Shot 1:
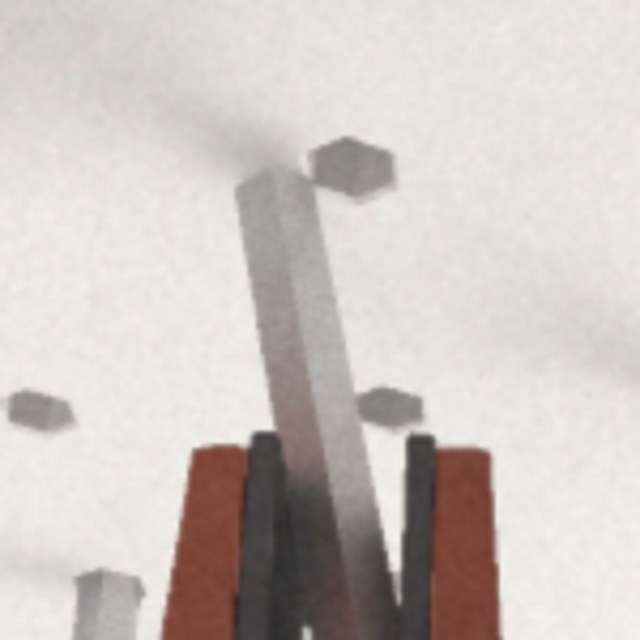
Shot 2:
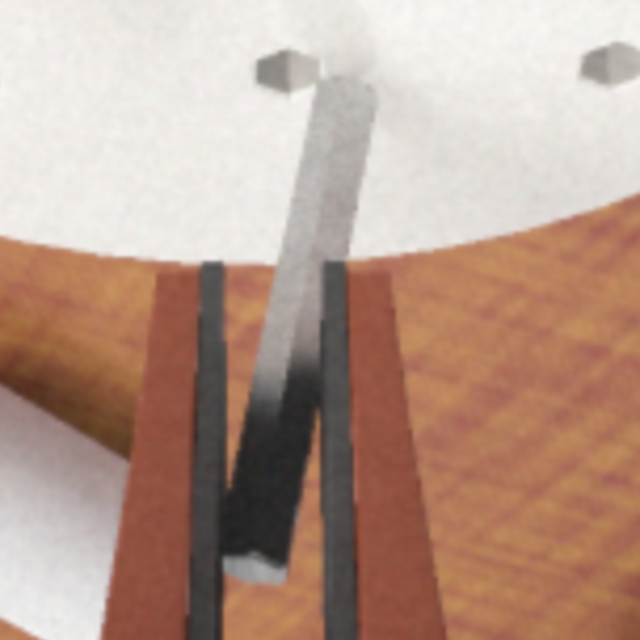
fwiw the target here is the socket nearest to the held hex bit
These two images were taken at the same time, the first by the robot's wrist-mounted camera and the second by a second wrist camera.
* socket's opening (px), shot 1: [350, 172]
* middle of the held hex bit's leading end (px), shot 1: [274, 194]
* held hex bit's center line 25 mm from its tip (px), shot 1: [346, 584]
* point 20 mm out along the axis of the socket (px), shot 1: [330, 503]
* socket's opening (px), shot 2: [288, 75]
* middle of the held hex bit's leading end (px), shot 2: [347, 91]
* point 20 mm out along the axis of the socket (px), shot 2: [291, 352]
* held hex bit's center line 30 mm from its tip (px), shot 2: [252, 559]
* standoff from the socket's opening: 1.4 mm
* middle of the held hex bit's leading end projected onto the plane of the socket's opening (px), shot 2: [346, 73]
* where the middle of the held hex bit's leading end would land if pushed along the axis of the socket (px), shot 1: [275, 173]

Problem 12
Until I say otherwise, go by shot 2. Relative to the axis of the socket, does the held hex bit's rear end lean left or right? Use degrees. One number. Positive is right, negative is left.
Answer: -12.1

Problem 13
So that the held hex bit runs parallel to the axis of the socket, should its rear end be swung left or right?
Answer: right

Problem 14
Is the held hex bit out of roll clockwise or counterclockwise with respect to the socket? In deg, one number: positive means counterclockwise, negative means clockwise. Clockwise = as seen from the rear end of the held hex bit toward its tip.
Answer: -2.0

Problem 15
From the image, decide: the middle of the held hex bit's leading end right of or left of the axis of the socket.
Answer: right

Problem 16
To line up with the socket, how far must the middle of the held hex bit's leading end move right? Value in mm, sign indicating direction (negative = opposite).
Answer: -3.9

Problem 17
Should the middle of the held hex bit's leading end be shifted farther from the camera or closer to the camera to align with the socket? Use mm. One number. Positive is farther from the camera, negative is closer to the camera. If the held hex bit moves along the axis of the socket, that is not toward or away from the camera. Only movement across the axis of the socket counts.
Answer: 0.0

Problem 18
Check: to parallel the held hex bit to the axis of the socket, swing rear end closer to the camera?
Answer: yes

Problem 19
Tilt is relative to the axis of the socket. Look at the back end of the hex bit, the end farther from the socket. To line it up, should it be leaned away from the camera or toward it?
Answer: Toward it

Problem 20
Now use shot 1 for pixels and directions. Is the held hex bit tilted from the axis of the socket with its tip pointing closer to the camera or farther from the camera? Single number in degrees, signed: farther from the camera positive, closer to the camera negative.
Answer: 7.7

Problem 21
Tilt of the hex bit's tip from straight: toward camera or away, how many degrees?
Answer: Away, 7.7°
